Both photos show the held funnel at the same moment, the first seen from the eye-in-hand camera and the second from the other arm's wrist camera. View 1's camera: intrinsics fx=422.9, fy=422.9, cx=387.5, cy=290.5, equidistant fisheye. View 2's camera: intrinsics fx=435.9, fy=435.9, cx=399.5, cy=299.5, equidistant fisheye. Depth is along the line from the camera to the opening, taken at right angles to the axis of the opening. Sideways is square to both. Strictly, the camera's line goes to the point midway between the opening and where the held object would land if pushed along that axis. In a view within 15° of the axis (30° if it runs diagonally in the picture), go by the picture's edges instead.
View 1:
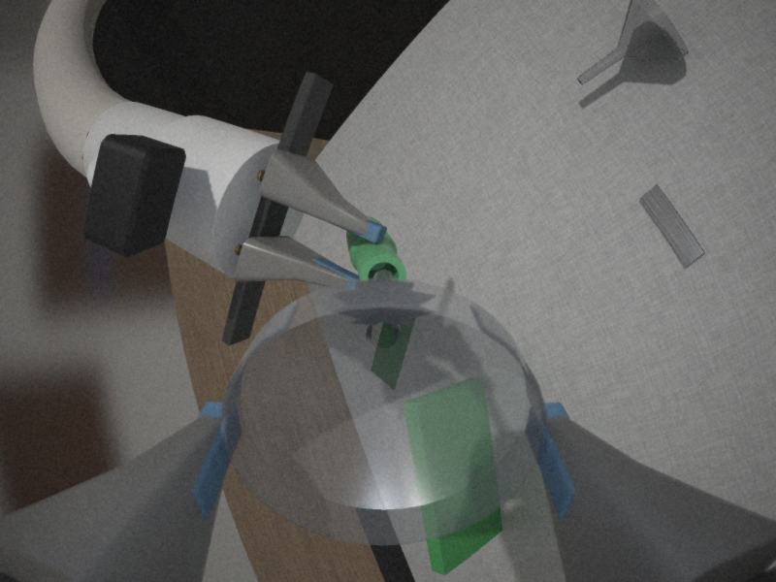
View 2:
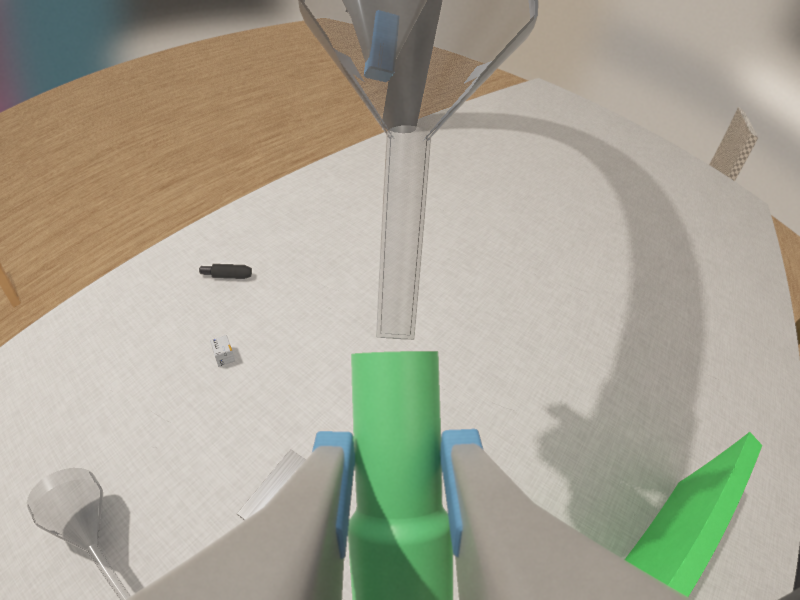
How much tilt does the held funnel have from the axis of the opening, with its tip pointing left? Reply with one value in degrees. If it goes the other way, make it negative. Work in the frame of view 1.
-7.8
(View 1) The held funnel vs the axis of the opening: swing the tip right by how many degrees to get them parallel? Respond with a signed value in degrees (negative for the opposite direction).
-7.8
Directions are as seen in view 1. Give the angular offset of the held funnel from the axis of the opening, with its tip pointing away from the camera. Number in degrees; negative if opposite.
-0.4
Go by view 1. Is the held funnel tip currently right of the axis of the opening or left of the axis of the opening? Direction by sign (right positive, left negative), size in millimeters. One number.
-0.3
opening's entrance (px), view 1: (383, 277)
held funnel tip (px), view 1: (383, 279)
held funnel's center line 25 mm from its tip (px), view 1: (383, 308)
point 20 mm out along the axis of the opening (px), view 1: (391, 295)
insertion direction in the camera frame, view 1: [-0.13, -0.32, 0.94]
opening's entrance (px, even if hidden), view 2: (394, 353)
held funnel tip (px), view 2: (395, 338)
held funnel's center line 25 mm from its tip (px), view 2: (403, 213)
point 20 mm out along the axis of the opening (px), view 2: (391, 253)
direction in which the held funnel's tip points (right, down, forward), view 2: [-0.07, 1.00, -0.06]
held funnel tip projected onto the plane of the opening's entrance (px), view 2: (395, 352)
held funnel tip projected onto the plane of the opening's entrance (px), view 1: (382, 277)
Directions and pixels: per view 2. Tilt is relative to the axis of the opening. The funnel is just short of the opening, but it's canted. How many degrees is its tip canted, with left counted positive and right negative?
+5.5°
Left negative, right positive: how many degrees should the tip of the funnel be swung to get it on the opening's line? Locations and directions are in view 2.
5.5°
